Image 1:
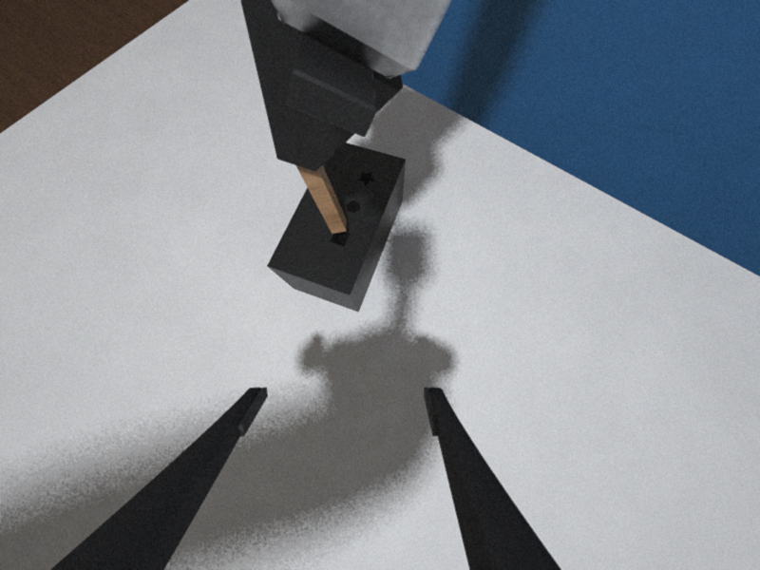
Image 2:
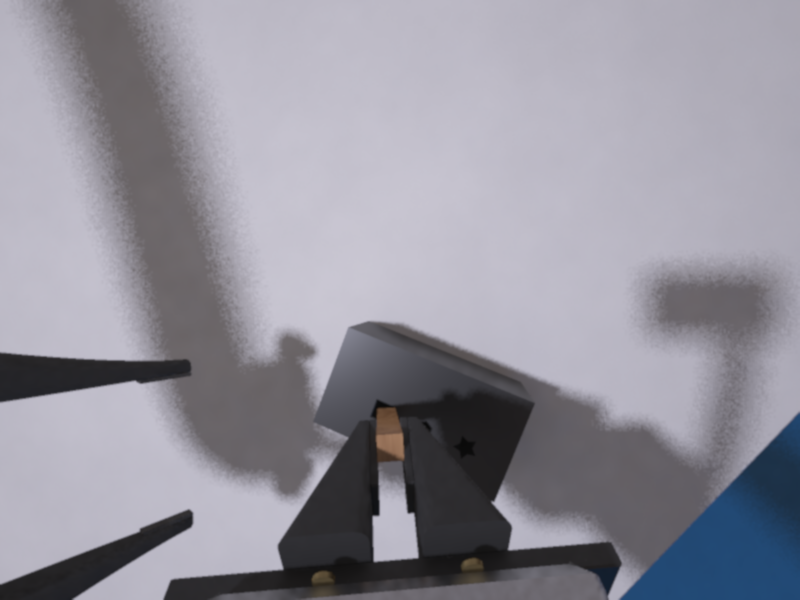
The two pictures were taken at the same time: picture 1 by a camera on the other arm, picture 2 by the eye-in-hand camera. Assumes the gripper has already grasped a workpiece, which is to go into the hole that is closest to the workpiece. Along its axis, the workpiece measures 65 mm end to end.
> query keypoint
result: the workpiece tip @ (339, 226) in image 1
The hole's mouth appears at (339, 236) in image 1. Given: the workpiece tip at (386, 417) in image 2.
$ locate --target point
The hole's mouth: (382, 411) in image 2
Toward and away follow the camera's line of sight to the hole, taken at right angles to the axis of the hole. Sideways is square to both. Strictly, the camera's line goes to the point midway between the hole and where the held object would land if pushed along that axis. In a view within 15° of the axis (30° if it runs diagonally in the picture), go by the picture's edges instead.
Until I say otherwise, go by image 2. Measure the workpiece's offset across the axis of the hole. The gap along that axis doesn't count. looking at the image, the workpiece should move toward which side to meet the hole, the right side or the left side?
the left side

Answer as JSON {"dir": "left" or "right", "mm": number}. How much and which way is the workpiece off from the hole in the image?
{"dir": "right", "mm": 3.2}

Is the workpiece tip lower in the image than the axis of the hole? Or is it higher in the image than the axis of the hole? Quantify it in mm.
lower, 0.6 mm

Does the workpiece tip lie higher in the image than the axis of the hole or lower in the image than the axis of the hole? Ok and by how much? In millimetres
lower, 0.6 mm

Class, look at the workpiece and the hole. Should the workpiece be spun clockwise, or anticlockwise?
clockwise

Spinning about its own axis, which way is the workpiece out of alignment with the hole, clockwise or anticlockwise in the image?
It's out anticlockwise.

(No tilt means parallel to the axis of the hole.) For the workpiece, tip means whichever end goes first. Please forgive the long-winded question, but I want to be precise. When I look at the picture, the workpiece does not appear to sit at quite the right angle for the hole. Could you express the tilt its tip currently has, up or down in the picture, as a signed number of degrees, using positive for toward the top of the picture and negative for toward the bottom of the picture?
-9°

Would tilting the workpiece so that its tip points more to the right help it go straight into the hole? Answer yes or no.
yes
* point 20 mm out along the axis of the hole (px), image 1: (333, 218)
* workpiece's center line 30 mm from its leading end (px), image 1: (319, 184)
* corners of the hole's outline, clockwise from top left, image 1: (335, 228), (349, 232), (344, 245), (329, 241)
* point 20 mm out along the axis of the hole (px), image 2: (373, 425)
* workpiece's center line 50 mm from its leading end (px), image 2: (389, 438)
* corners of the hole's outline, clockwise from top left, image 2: (377, 400), (393, 407), (387, 423), (370, 416)
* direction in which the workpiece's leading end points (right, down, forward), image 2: [-0.05, 0.13, 0.99]
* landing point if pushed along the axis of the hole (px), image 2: (388, 413)
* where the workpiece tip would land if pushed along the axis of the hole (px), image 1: (341, 231)

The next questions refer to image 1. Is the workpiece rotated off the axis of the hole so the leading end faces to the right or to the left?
right
